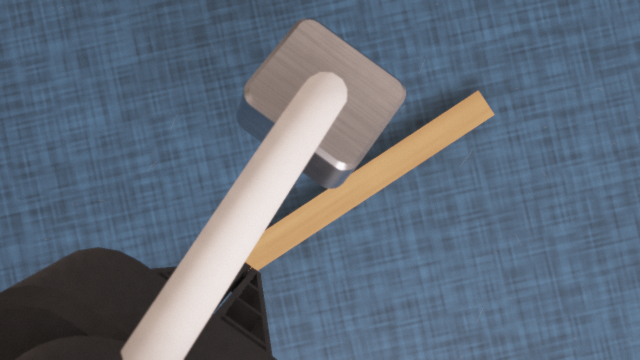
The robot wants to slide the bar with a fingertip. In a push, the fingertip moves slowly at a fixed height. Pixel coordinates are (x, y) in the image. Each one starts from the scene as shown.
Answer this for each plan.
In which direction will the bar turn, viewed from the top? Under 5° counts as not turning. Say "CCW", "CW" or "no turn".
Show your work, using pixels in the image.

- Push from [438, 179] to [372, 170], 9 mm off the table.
Center of mass: [333, 202]
Looking along the push, its line passes 22 mm right of the center of mass.
Pushing on the right turns it counterclockwise.
Answer: CCW

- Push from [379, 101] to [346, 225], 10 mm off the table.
Center of mass: [333, 202]
Looking along the push, its line passes 11 mm left of the center of mass.
Pushing on the left turns it clockwise.
Answer: CW

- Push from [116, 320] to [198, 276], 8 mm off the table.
Center of mass: [333, 202]
The line of the push goes through the center of mass.
That leaves almost no lever to turn it.
Answer: no turn

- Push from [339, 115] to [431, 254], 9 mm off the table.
Center of mass: [333, 202]
Looking along the push, its line passes 32 mm left of the center of mass.
Pushing on the left turns it clockwise.
Answer: CW

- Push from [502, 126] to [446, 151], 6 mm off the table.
Center of mass: [333, 202]
Looking along the push, its line passes 1 mm right of the center of mass.
That leaves almost no lever to turn it.
Answer: no turn

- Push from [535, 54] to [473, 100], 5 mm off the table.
Center of mass: [333, 202]
The line of the push goes through the center of mass.
That leaves almost no lever to turn it.
Answer: no turn

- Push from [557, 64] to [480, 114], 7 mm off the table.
Center of mass: [333, 202]
Looking along the push, its line passes 4 mm left of the center of mass.
That leaves almost no lever to turn it.
Answer: no turn

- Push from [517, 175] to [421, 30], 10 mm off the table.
Center of mass: [333, 202]
Looking along the push, its line passes 99 mm right of the center of mass.
Pushing on the right turns it counterclockwise.
Answer: CCW
